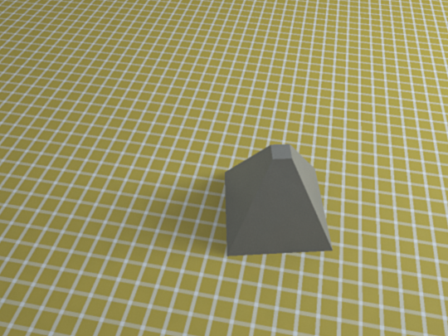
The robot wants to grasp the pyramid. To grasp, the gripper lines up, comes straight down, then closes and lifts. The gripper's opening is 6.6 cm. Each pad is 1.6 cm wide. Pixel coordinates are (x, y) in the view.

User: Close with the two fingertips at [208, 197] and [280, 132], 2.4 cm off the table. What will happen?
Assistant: It slips out of the fingers as they lift.
